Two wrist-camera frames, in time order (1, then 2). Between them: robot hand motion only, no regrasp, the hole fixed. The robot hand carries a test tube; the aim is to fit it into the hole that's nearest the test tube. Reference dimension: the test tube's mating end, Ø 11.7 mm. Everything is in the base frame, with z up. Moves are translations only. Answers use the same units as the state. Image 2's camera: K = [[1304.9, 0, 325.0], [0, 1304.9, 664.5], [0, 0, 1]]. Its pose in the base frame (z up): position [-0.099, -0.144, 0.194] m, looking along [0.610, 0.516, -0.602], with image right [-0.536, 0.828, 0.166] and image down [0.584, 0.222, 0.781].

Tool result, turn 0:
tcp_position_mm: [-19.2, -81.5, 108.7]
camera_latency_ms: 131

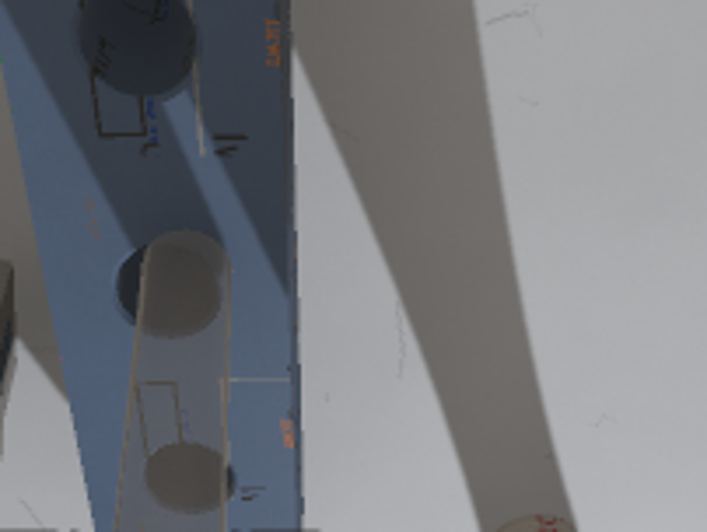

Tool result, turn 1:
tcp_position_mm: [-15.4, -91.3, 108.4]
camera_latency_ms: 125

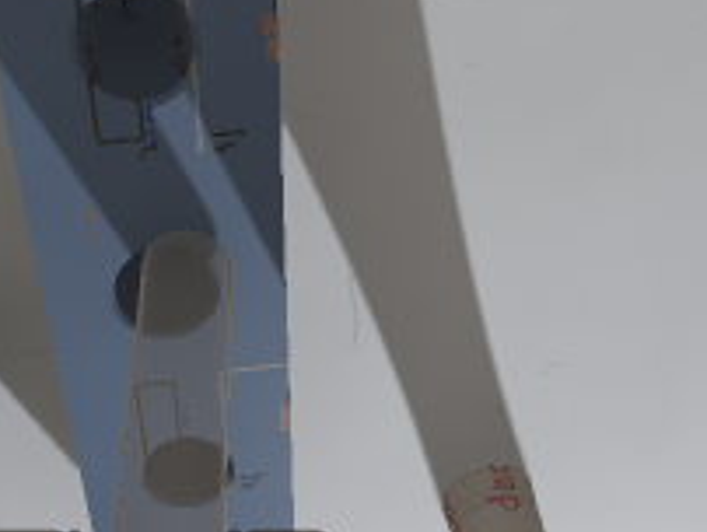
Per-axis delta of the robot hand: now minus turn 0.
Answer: [3.8, -9.8, -0.3]
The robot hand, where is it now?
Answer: [-15.4, -91.3, 108.4]
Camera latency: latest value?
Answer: 125 ms
